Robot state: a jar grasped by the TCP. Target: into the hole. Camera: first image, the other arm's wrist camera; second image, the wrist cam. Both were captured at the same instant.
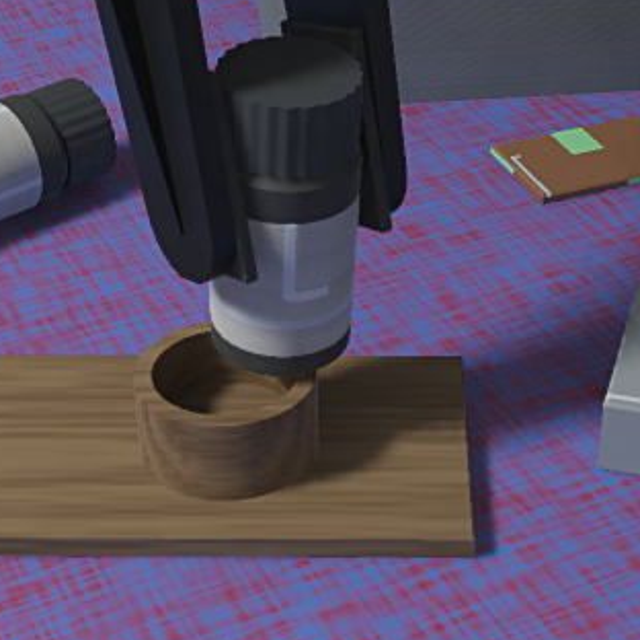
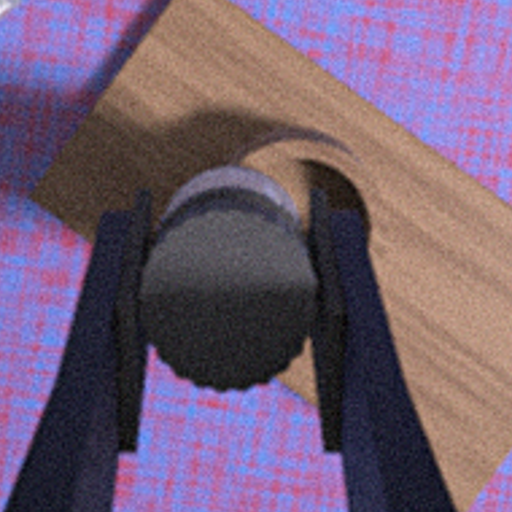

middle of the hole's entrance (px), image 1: (225, 370)
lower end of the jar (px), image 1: (280, 340)
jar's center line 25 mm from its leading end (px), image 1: (284, 217)
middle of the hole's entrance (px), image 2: (298, 230)
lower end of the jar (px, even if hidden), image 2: (232, 234)
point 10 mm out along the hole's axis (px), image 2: (302, 245)
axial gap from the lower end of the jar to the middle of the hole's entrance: 1.3 mm
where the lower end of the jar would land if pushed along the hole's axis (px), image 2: (232, 232)
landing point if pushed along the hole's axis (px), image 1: (280, 346)
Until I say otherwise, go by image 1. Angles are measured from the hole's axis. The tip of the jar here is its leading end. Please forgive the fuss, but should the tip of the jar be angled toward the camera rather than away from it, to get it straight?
Yes
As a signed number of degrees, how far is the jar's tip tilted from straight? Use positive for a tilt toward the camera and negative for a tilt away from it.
-3.9°
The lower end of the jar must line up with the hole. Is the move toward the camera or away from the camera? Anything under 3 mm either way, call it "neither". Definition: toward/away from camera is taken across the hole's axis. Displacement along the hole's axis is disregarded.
toward
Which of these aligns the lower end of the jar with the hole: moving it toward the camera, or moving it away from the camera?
toward
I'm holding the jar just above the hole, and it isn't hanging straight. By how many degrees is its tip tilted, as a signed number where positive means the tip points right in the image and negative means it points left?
-3.1°
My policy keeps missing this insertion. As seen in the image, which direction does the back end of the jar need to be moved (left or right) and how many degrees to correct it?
Left, 3.1 degrees
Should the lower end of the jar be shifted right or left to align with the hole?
left
